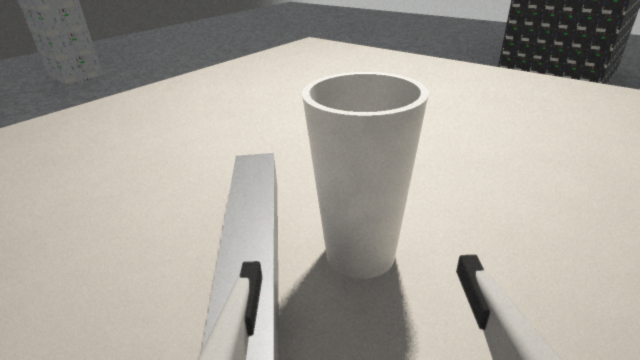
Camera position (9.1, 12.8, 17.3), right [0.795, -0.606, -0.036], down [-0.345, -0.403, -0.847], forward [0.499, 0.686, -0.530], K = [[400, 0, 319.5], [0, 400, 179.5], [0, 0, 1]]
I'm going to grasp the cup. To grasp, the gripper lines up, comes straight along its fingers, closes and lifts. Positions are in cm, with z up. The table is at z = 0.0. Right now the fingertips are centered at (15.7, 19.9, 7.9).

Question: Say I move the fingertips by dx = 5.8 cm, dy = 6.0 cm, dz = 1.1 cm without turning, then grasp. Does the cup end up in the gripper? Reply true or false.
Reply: true

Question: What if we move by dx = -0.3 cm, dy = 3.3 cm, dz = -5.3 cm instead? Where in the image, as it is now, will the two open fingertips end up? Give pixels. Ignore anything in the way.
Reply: (233, 317) and (375, 313)
